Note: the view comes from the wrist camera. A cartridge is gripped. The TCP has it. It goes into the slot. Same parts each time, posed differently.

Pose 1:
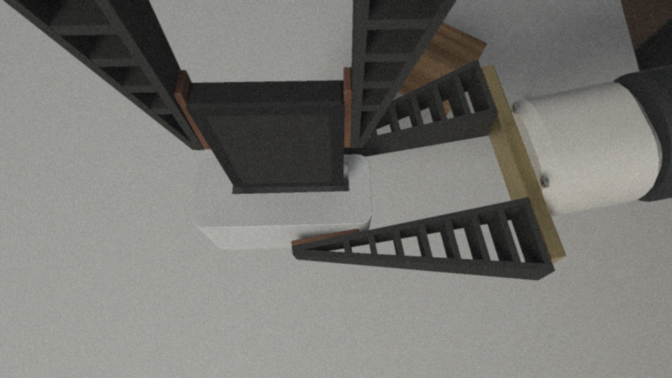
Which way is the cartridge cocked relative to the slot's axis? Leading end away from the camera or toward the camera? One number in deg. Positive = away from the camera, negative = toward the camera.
0.0
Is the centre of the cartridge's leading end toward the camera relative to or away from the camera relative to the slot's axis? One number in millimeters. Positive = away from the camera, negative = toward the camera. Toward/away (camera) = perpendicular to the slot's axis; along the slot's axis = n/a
-2.3
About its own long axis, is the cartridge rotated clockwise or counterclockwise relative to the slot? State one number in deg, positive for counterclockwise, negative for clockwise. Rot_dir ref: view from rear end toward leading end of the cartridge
-0.7
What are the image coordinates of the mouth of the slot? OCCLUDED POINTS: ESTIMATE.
(291, 177)
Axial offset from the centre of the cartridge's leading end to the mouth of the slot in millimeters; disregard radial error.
5.1 mm

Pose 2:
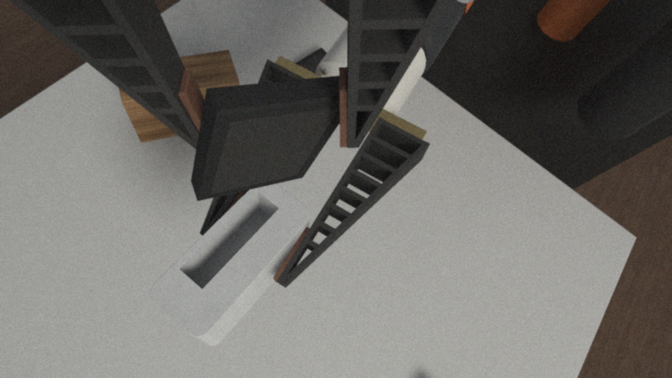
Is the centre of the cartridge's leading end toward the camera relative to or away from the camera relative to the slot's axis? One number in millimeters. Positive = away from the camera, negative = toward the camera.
10.2
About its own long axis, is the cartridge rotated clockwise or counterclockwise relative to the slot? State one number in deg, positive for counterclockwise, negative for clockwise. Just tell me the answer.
-28.5
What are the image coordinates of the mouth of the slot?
(231, 237)
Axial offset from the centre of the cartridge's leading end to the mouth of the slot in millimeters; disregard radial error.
30.1 mm

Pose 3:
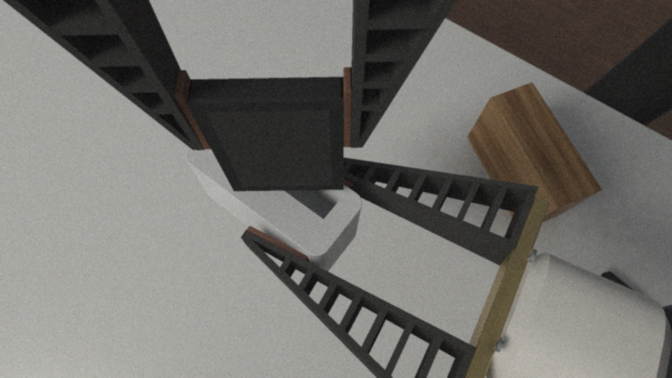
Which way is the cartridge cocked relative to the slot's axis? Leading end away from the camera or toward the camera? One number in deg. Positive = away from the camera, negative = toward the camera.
-1.4
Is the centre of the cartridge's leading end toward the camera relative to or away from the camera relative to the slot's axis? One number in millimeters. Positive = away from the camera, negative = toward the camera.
-4.6
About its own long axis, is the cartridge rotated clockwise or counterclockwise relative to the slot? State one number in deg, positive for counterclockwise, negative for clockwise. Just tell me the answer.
37.5
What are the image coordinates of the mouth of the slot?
(286, 173)
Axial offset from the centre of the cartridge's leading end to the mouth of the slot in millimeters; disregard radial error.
1.0 mm

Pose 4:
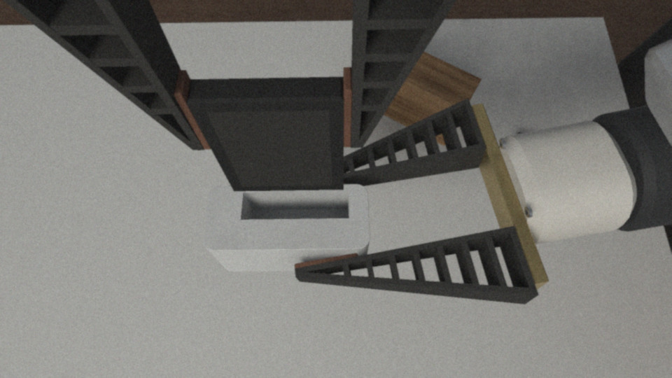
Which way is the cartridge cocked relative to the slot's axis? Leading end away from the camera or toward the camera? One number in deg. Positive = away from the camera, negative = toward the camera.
0.0
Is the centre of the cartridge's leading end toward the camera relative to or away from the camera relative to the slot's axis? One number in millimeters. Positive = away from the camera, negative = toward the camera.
0.0
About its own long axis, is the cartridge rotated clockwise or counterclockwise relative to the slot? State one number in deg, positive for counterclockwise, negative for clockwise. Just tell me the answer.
0.0
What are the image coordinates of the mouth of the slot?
(295, 205)
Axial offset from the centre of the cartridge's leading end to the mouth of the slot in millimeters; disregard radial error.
23.3 mm

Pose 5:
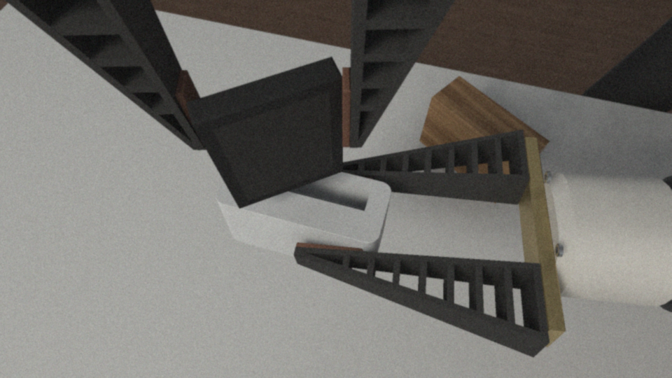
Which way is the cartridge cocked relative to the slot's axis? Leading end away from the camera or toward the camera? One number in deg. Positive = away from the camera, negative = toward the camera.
7.7
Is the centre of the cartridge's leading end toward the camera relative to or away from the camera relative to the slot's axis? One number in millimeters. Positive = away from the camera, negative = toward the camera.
-6.7
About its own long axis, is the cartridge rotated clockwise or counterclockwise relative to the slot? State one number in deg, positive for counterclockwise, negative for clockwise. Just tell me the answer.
38.4
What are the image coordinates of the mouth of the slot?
(315, 184)
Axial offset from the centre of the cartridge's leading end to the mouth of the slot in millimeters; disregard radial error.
13.8 mm

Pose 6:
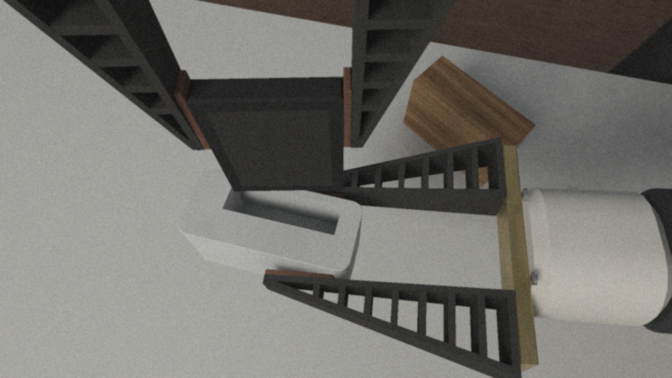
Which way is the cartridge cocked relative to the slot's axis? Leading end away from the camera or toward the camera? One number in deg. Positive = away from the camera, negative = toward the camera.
2.0
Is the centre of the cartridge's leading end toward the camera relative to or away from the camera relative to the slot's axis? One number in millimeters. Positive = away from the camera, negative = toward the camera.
5.0
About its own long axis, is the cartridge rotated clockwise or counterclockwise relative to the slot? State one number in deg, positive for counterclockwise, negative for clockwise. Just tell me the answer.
14.9
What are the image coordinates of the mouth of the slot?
(282, 207)
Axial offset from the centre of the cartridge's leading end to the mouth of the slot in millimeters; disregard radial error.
10.8 mm

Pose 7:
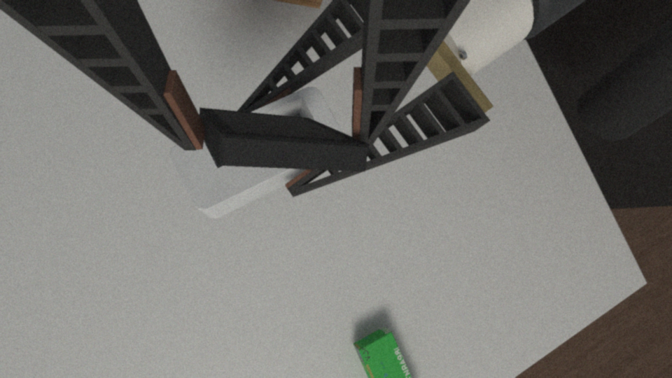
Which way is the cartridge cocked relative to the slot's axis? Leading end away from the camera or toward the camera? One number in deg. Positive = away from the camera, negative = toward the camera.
28.6
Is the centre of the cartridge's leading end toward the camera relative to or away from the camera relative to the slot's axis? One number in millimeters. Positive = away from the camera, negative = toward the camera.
-2.5
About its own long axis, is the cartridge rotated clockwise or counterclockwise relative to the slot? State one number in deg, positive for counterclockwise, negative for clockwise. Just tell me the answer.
-28.9
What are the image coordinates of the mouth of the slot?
(261, 131)
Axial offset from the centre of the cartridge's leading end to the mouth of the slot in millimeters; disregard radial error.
19.0 mm

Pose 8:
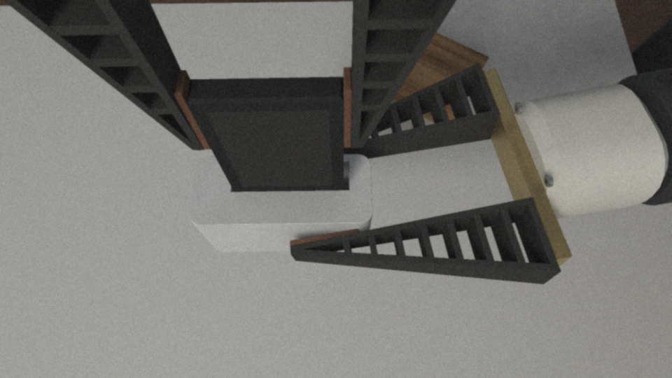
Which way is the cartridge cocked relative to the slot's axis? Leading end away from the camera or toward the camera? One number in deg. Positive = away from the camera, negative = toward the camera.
0.0
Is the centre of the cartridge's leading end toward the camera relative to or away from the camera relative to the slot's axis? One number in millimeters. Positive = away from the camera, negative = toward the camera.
-3.8
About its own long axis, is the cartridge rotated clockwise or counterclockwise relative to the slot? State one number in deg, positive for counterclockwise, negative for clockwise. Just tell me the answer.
0.0
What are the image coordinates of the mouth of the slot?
(290, 176)
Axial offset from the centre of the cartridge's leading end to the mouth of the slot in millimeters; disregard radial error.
2.7 mm
